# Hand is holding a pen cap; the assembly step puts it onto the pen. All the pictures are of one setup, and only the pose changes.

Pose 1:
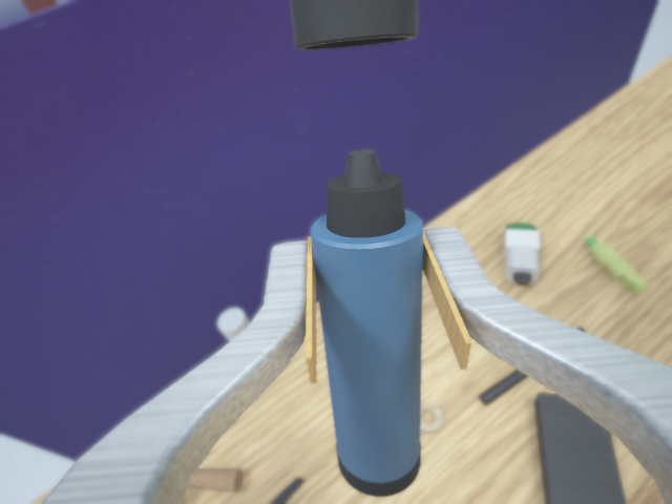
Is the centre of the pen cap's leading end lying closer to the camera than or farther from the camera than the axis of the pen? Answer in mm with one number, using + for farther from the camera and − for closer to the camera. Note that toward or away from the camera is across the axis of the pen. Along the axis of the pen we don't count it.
0.0
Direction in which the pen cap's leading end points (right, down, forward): [0.08, 0.90, 0.43]

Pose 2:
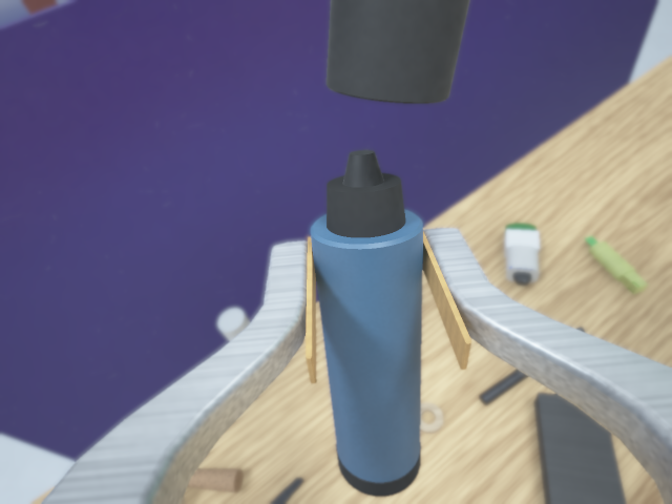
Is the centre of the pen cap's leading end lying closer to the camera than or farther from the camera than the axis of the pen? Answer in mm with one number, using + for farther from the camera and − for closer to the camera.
-3.1
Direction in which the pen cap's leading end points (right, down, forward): [-0.07, 0.84, 0.53]

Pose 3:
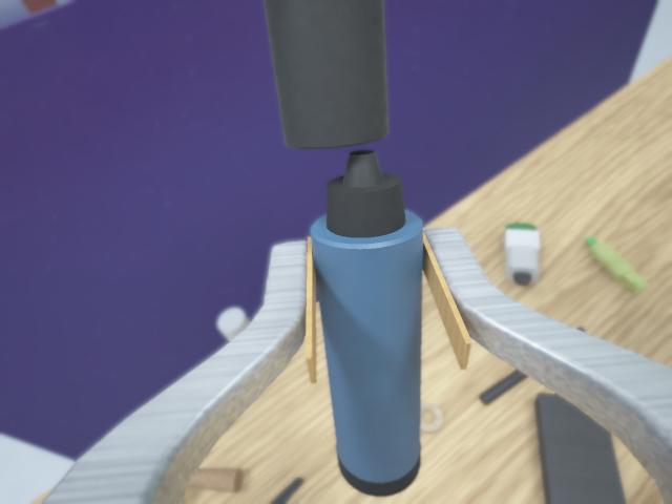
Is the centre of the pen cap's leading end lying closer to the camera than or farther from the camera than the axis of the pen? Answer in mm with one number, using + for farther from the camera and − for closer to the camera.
4.1
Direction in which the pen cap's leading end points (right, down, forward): [0.10, 0.90, 0.42]

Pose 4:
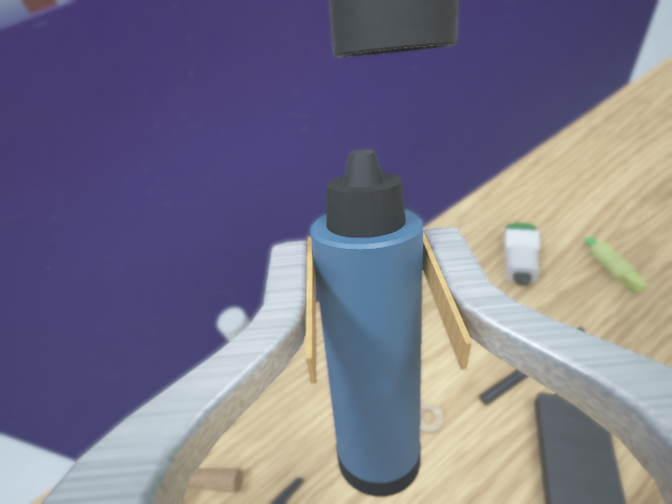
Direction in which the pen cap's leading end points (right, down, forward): [0.08, 0.90, 0.43]

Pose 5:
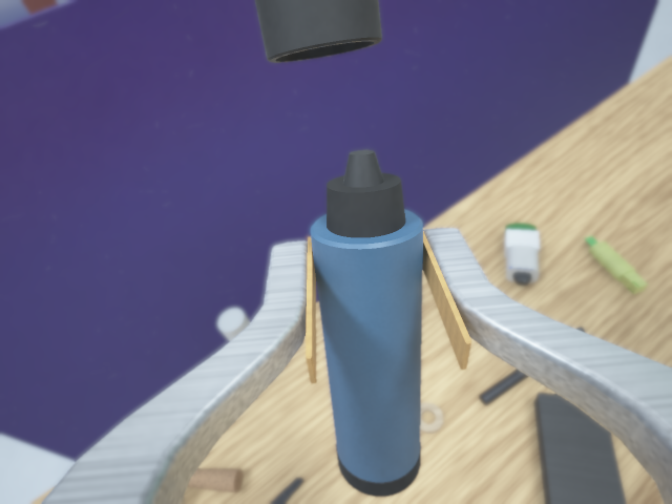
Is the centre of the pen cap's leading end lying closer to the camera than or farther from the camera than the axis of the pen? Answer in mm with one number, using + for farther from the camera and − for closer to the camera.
2.6
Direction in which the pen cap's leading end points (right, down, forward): [0.16, 0.91, 0.38]

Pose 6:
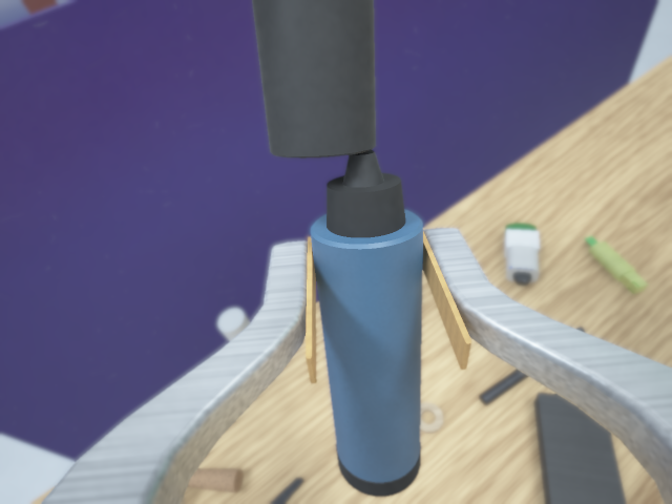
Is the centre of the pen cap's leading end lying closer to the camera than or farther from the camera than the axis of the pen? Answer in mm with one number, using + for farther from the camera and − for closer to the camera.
2.2
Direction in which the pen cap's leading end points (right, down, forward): [0.06, 0.92, 0.39]

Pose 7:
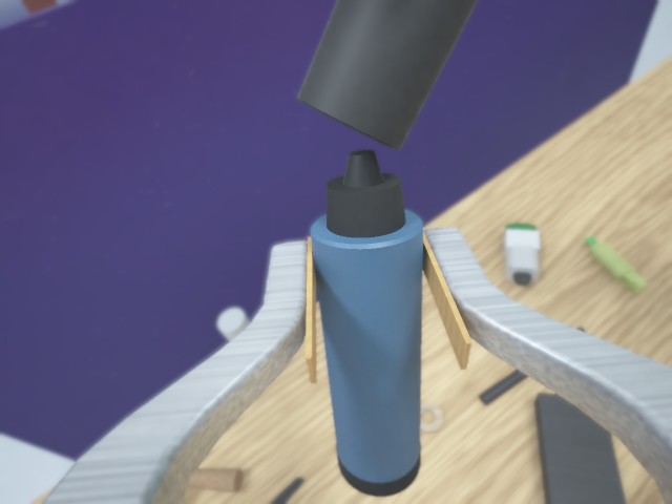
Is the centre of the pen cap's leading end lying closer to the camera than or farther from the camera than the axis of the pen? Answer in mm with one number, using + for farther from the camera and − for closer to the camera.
-1.2
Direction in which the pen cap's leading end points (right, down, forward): [-0.43, 0.84, 0.32]

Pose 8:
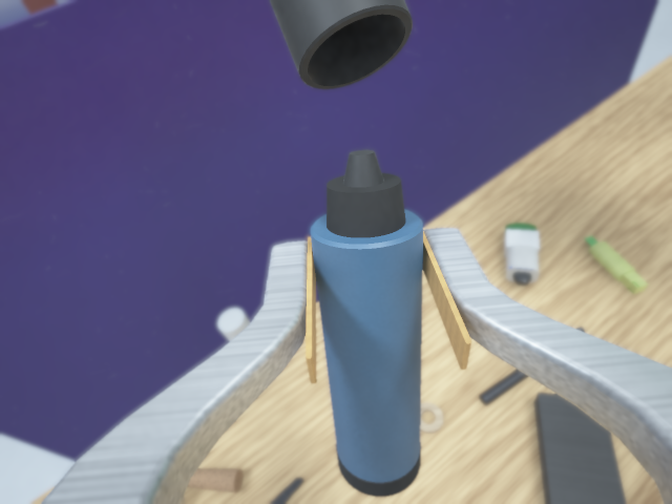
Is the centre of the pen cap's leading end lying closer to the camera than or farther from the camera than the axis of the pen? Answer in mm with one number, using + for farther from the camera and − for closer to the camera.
-0.4
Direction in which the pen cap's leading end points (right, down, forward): [0.37, 0.93, -0.06]
